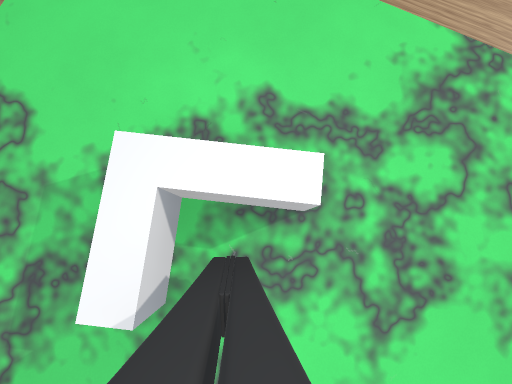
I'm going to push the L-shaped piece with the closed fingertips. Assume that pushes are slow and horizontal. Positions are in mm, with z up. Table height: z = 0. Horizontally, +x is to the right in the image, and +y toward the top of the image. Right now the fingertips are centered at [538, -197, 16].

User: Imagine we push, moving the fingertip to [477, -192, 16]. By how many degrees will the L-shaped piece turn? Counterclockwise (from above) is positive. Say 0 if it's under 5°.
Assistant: -38

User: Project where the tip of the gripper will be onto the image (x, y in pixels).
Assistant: [88, 261]

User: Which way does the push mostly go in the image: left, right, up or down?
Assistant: left

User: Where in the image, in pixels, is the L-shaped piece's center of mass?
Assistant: [190, 203]

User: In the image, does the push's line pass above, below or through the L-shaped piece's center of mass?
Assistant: Below it

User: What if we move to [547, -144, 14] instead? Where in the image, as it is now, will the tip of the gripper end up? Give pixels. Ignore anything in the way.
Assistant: [253, 153]

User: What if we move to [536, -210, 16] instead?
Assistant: [225, 305]

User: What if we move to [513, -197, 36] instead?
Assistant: [154, 284]

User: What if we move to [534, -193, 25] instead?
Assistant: [219, 265]

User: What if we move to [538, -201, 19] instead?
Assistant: [231, 283]
